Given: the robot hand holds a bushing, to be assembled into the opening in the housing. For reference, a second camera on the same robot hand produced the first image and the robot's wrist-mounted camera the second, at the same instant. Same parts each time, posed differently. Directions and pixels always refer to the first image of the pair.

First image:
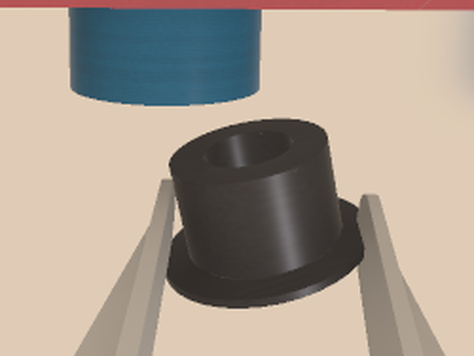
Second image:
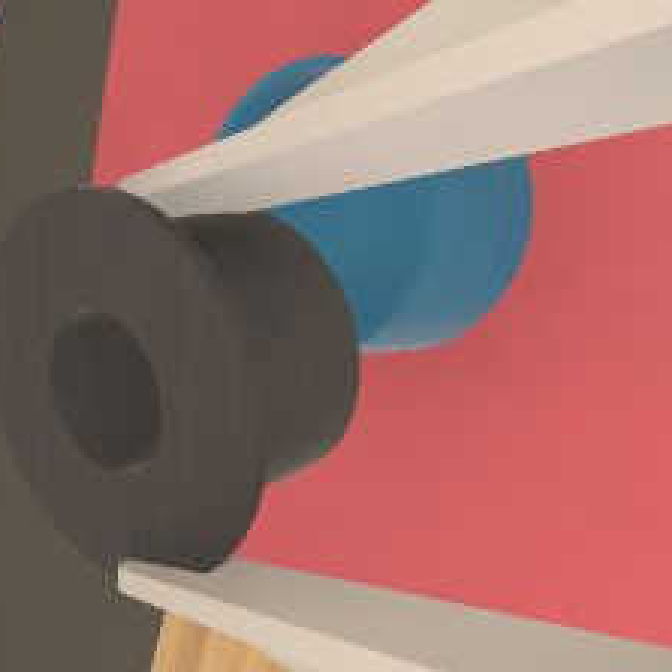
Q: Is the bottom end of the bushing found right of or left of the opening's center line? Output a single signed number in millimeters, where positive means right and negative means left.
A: 18.8
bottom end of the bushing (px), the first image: x=248, y=148
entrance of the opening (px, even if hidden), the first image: x=166, y=85
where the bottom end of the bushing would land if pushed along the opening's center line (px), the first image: x=249, y=87
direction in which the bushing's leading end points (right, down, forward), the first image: [-0.17, -0.94, -0.29]

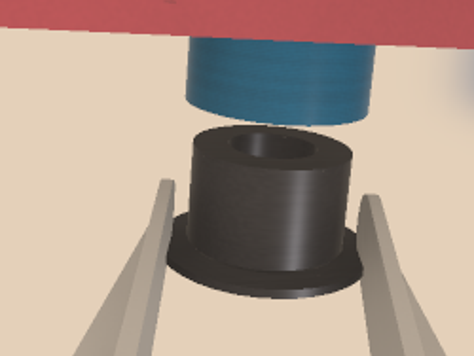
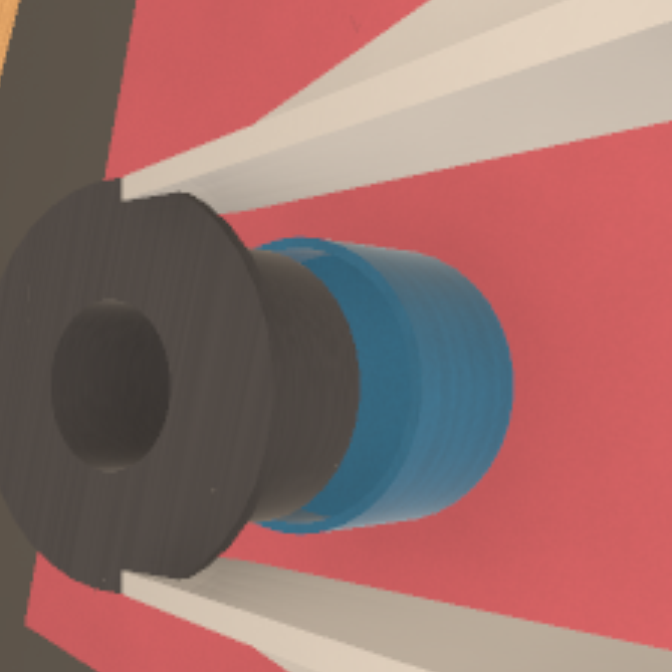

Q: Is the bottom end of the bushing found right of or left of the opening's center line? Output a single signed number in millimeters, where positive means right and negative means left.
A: 0.0

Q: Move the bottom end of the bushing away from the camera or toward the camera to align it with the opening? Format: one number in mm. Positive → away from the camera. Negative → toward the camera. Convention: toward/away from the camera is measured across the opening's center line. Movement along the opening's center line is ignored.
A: 0.0
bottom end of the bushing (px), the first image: x=273, y=145
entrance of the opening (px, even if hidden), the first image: x=276, y=102
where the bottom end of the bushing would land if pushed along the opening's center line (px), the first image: x=276, y=102
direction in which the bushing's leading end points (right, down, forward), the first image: [0.09, -0.98, -0.19]

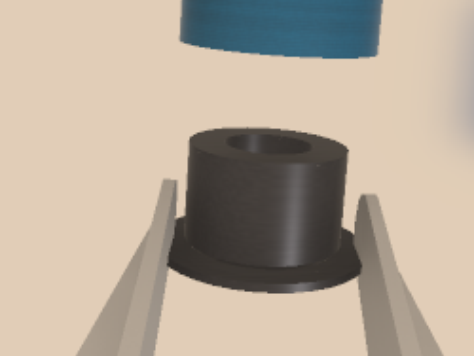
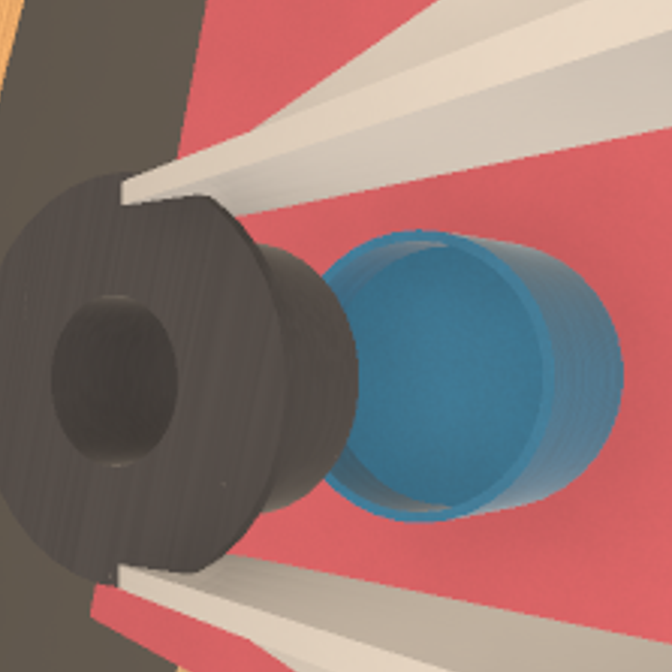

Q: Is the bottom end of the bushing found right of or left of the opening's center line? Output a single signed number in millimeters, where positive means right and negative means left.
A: -0.6

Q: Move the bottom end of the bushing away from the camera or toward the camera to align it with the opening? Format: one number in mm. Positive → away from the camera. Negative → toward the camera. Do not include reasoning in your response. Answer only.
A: -12.1
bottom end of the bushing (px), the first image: x=268, y=143
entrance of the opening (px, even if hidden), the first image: x=278, y=46
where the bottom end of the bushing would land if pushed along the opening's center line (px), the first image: x=276, y=41
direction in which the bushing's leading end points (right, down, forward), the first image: [0.07, -0.99, -0.14]

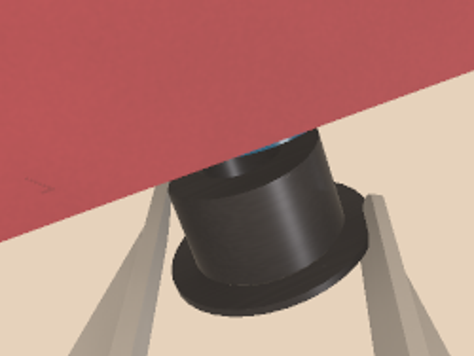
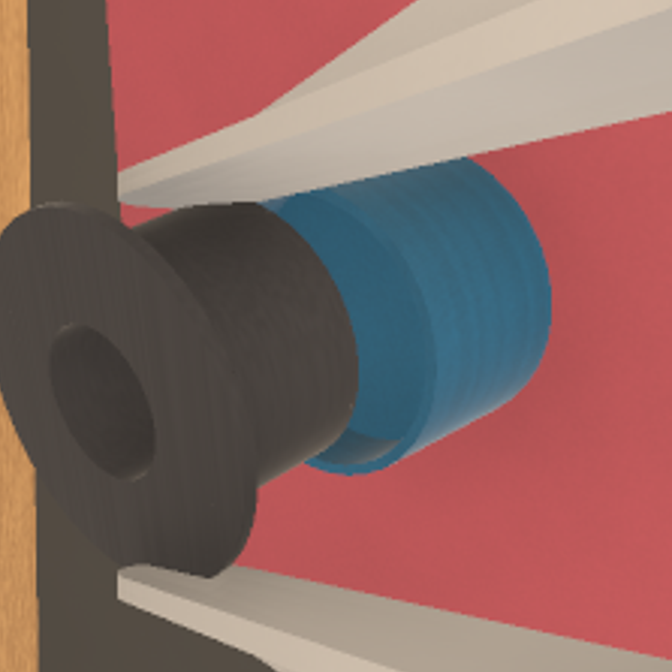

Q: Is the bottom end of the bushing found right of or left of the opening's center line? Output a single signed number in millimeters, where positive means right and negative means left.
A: -3.1

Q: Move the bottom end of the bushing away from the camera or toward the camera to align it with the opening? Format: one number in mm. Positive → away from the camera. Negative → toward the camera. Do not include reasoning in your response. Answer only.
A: -1.2
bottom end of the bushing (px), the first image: x=240, y=153
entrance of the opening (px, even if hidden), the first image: x=244, y=114
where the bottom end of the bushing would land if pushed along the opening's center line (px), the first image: x=230, y=116
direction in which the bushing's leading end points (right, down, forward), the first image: [-0.29, -0.89, -0.36]

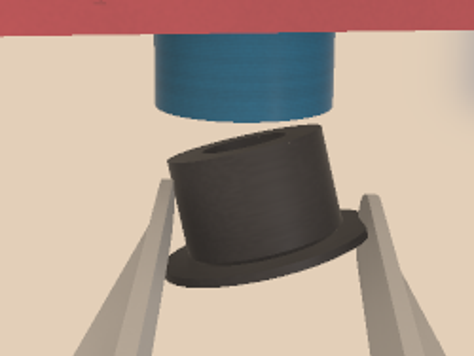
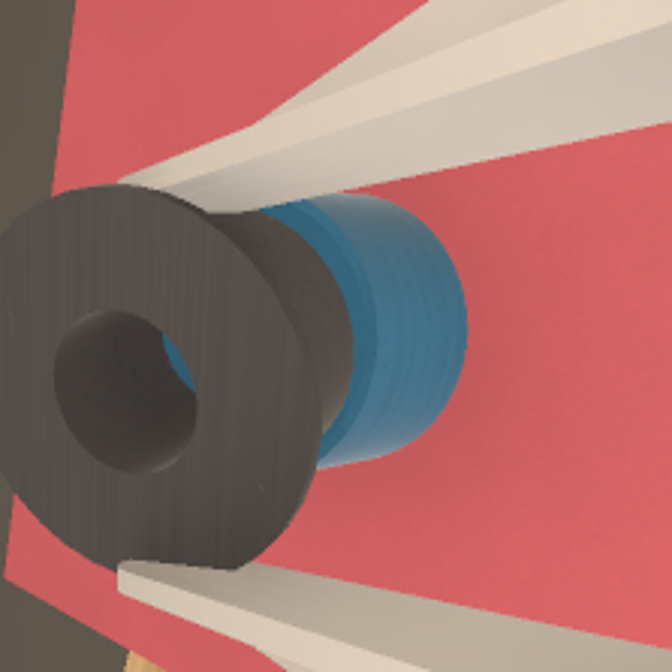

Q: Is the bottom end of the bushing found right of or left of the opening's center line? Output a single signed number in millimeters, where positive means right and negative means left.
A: 0.2

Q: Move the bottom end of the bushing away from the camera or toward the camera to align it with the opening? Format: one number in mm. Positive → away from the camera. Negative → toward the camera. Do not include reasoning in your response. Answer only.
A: 3.0
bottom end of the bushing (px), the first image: x=244, y=142
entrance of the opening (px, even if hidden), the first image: x=244, y=103
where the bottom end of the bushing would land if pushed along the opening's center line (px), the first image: x=244, y=105
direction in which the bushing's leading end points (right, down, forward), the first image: [-0.22, -0.98, -0.04]
